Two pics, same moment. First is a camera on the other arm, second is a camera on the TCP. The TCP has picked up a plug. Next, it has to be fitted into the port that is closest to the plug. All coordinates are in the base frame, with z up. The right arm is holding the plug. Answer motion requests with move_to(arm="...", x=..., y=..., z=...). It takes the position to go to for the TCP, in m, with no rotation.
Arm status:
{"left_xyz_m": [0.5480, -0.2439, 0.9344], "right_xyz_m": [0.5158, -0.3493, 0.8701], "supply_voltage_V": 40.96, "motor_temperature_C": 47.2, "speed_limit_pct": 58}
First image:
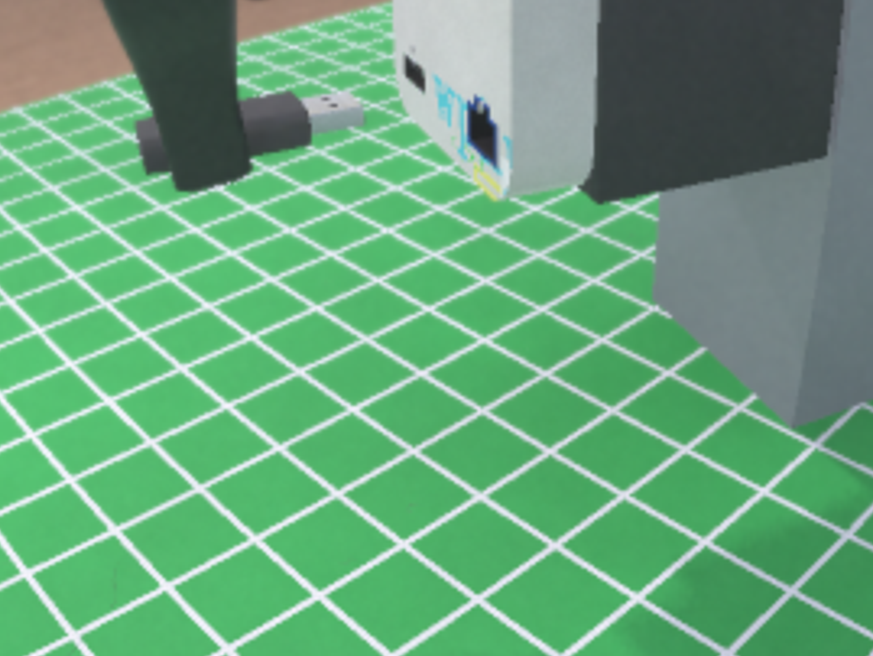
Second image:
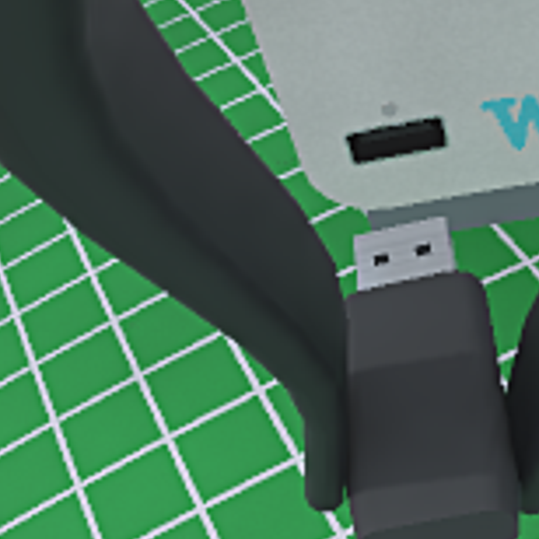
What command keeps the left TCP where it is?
move_to(arm="left", x=0.5480, y=-0.2439, z=0.9344)
